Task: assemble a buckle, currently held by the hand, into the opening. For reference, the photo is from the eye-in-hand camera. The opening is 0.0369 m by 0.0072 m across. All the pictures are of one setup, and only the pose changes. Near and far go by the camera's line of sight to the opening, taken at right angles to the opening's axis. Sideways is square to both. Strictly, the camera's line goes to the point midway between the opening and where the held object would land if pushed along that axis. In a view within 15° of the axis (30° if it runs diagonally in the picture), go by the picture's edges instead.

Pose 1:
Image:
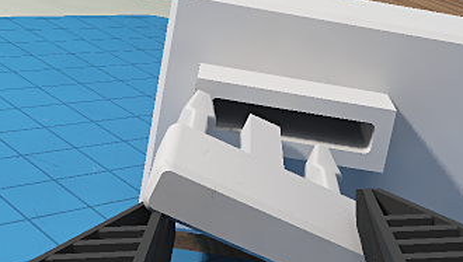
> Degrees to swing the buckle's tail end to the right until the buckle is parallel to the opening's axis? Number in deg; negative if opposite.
+1
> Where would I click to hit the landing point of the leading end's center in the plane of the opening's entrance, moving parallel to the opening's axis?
[258, 129]
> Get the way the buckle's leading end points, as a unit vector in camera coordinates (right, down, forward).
[-0.03, -0.21, 0.98]

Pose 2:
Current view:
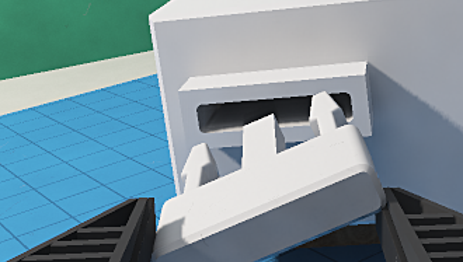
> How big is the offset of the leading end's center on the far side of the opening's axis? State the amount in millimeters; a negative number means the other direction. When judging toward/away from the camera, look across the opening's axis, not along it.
-0.3
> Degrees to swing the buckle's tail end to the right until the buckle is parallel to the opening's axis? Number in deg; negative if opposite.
-9
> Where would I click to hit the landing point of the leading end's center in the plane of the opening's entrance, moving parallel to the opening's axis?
[273, 111]
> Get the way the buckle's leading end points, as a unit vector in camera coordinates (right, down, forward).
[-0.03, -0.21, 0.98]

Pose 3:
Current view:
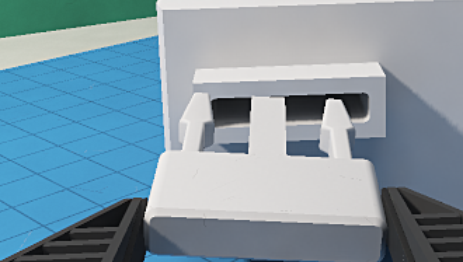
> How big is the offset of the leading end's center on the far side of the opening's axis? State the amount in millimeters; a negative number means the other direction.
-4.8
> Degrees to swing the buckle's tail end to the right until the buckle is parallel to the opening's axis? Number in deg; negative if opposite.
+2
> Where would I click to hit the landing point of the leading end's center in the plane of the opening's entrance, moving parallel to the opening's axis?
[266, 92]
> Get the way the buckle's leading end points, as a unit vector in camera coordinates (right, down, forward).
[-0.01, -0.33, 0.94]

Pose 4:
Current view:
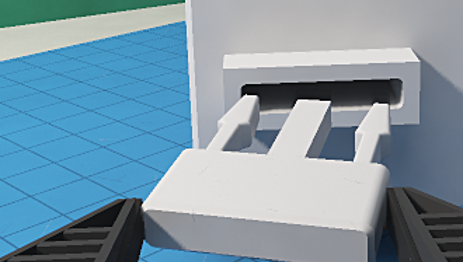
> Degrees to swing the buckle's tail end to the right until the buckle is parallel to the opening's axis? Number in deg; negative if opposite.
+17
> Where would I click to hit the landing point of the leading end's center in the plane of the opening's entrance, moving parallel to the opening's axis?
[312, 98]
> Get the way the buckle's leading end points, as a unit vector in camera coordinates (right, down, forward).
[0.25, -0.32, 0.92]

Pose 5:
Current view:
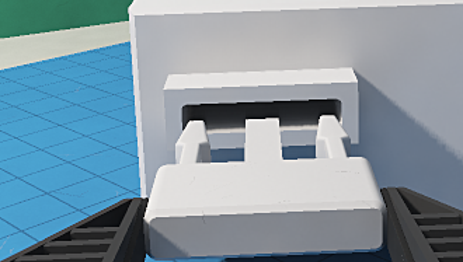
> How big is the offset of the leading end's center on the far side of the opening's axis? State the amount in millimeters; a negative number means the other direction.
0.0
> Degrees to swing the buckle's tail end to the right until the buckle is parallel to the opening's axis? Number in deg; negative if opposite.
0
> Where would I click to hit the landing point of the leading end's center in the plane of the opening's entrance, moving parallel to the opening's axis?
[262, 116]
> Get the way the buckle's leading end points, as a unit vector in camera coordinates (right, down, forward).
[-0.03, -0.21, 0.98]

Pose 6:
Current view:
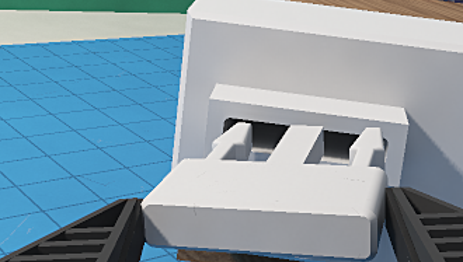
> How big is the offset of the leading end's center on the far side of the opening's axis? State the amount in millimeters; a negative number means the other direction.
-2.5
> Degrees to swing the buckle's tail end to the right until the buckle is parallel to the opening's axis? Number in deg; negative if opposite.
+9
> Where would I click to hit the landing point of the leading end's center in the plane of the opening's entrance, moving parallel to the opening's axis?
[308, 132]
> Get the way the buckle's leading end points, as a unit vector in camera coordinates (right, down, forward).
[0.21, -0.17, 0.96]

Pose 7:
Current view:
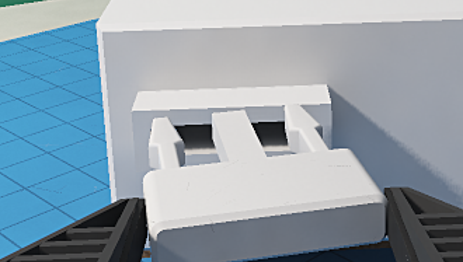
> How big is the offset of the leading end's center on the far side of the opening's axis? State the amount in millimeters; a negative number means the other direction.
-5.6
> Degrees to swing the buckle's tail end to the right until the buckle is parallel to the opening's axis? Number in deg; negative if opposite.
-10
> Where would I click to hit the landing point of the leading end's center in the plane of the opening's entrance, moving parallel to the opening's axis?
[228, 114]
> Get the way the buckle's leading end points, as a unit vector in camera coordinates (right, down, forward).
[-0.21, -0.25, 0.95]
